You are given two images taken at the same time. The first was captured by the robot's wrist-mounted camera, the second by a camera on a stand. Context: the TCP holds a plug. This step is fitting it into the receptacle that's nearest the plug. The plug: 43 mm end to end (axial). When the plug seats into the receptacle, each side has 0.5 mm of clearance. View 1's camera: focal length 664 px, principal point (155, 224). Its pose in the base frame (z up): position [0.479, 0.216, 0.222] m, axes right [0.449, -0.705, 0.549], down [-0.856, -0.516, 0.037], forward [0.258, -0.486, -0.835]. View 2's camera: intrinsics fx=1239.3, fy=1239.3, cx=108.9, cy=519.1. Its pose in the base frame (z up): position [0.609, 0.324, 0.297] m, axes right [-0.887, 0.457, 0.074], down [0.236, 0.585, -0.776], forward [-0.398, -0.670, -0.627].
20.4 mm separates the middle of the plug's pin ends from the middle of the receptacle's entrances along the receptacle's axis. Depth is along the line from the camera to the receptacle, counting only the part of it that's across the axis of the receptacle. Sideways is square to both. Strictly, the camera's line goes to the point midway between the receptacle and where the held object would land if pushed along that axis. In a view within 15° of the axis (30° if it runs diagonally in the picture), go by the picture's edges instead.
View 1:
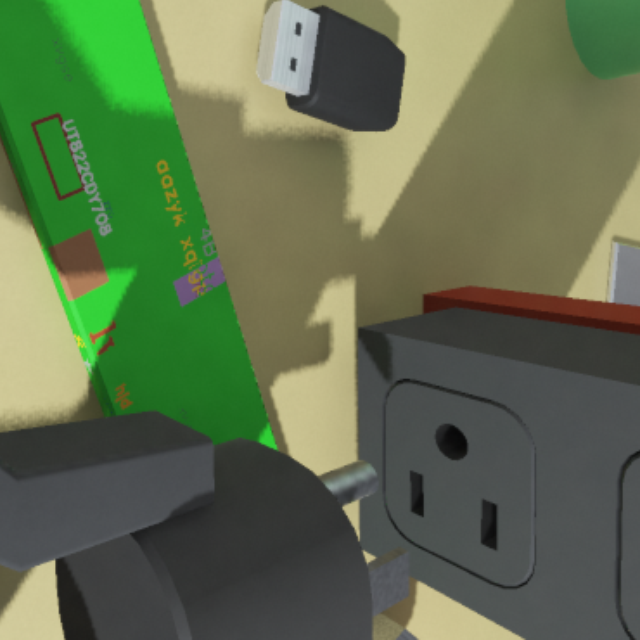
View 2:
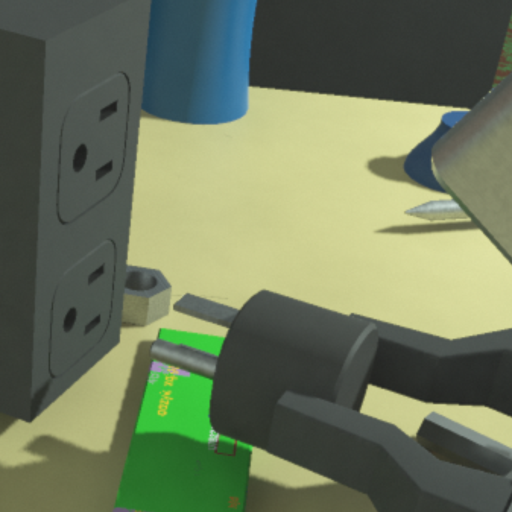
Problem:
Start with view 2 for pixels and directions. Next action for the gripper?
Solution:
It's lined up and straight, so push it straight in.
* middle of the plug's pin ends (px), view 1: (367, 515)
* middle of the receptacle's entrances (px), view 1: (451, 477)
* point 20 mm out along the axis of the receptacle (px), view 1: (369, 513)
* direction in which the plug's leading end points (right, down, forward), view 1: [0.84, -0.06, 0.55]
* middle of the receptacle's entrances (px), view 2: (83, 309)
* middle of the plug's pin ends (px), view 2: (165, 336)
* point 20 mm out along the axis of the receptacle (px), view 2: (163, 336)
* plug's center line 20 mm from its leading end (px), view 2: (250, 364)
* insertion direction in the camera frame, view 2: [-0.88, -0.35, 0.33]
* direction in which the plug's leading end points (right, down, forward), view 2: [-0.88, -0.35, 0.33]
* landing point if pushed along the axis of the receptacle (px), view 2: (83, 308)
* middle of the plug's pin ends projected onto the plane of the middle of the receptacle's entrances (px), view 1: (451, 478)
